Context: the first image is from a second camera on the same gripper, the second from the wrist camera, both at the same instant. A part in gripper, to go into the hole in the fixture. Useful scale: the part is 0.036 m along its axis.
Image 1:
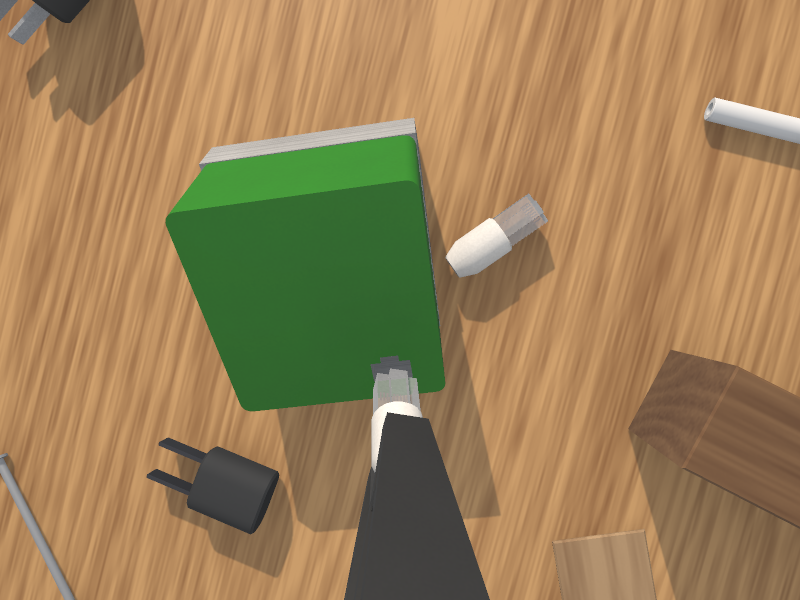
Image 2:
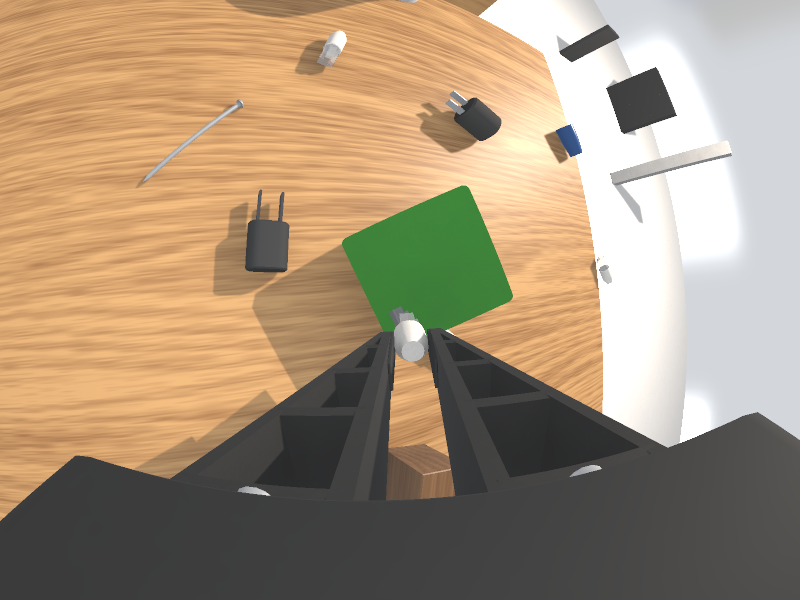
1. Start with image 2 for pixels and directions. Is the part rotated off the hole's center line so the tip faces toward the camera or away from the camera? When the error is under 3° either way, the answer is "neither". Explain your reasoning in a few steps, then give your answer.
Tip at (406, 324)
30 mm back along its center line: (411, 346)
If it were straight, that would be at (407, 344)
The difference has a component of 2.0 px away from the camera
At about 2.28 px/mm, that's 2.0 / 2.28 = 0.9 mm
Its rear end leans asin(0.9 / 30) = 2° that way, so its tip points toward the camera
Answer: neither
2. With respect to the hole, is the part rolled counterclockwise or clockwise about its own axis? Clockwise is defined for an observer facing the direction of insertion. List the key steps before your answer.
Across its tip, its midline runs from (398, 324) to (415, 323)
Matched to the hole, that would run from (398, 327) to (414, 320)
So it's rolled about 21° clockwise
Answer: clockwise
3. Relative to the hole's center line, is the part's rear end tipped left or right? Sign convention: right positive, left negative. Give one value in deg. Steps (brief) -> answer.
Tip at (406, 324)
30 mm back along its center line: (411, 346)
If it were straight, that would be at (407, 344)
The difference has a component of 4.4 px right
At about 2.43 px/mm, that's 4.4 / 2.43 = 1.8 mm
Its rear end leans asin(1.8 / 30) = 3° that way, so its tip points left
Answer: 3
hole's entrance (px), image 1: (391, 370)
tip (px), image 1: (394, 383)
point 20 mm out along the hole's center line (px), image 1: (391, 418)
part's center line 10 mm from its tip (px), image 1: (396, 407)
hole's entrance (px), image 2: (399, 319)
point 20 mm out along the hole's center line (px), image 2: (399, 330)
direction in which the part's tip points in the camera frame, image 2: [-0.05, -0.23, 0.97]
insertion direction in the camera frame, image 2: [0.01, -0.21, 0.98]
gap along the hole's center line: 9.7 mm
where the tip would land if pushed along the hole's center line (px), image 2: (406, 319)
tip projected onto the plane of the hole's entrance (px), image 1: (394, 362)
